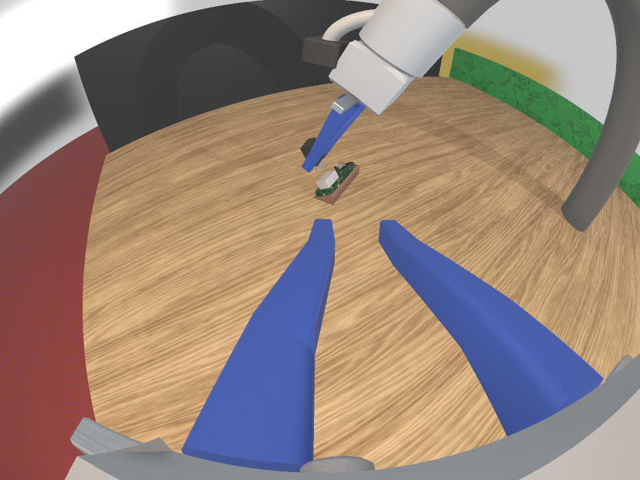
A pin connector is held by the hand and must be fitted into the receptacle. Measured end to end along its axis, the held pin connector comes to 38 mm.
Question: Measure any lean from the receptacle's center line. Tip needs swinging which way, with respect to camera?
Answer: Toward the camera.

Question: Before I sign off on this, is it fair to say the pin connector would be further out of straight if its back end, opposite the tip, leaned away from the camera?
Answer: No
